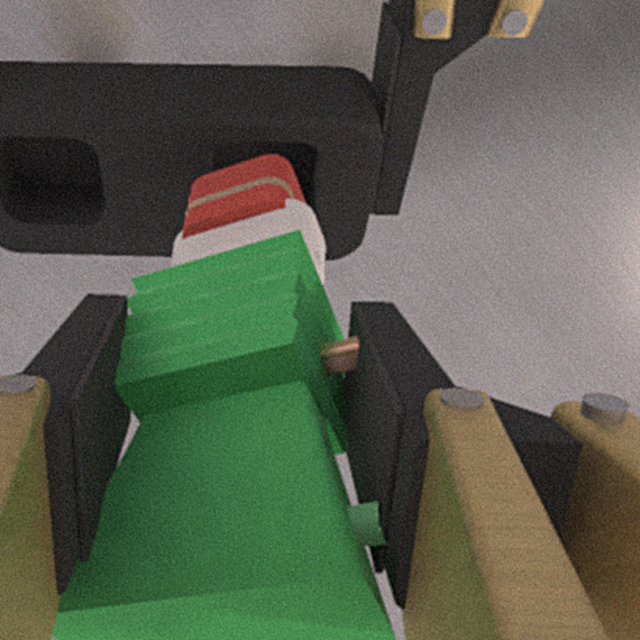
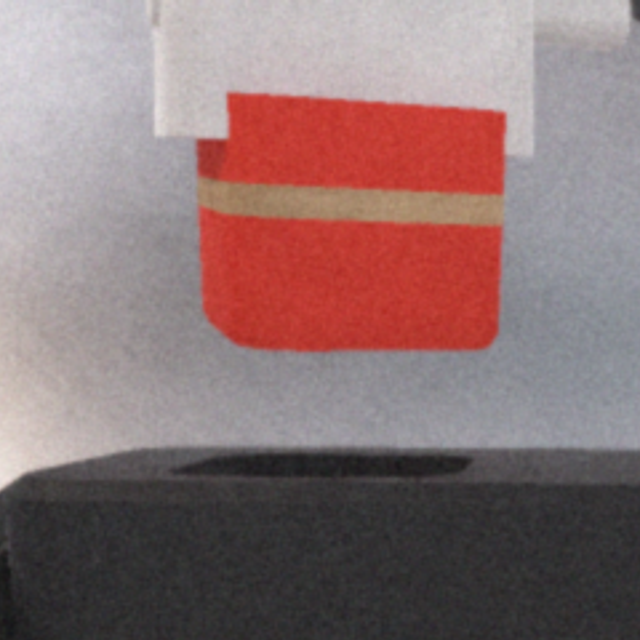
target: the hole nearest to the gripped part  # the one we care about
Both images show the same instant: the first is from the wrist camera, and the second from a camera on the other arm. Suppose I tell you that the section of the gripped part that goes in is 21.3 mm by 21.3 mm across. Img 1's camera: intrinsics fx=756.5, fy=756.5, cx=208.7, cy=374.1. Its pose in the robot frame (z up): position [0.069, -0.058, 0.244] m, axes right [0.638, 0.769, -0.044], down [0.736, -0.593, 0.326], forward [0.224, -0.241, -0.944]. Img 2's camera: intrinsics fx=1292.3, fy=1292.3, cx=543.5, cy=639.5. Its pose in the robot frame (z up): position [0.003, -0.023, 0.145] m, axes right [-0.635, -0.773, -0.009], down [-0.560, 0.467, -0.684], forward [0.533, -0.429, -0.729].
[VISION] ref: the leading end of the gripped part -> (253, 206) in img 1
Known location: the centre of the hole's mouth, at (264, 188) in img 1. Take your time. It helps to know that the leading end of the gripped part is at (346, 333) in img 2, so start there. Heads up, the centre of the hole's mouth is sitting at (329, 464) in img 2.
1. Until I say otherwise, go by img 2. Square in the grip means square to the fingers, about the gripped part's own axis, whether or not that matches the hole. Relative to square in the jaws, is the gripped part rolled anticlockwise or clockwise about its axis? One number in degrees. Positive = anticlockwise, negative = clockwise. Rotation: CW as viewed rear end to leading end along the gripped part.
+23
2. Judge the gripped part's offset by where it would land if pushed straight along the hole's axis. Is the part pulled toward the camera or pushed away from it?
pulled
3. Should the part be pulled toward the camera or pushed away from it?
pushed
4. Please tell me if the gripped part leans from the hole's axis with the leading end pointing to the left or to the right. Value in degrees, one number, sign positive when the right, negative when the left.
-1
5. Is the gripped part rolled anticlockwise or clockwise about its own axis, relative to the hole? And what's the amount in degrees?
Anticlockwise, 23°
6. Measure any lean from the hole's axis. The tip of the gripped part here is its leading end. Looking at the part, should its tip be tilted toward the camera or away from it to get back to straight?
toward
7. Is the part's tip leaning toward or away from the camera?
It's leaning away from the camera.
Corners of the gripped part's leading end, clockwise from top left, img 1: (188, 180), (282, 148), (315, 231), (226, 256)
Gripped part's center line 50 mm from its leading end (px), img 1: (235, 379)
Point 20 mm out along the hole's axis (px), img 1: (264, 252)
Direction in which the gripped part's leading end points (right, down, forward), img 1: [0.10, -0.71, 0.69]
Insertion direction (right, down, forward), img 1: [0.05, -0.80, 0.59]
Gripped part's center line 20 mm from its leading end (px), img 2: (346, 69)
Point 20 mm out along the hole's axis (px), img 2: (322, 225)
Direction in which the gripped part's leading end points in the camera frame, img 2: [-0.05, 0.94, 0.34]
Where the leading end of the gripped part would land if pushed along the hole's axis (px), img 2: (350, 468)
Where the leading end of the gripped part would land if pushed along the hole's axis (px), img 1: (253, 171)
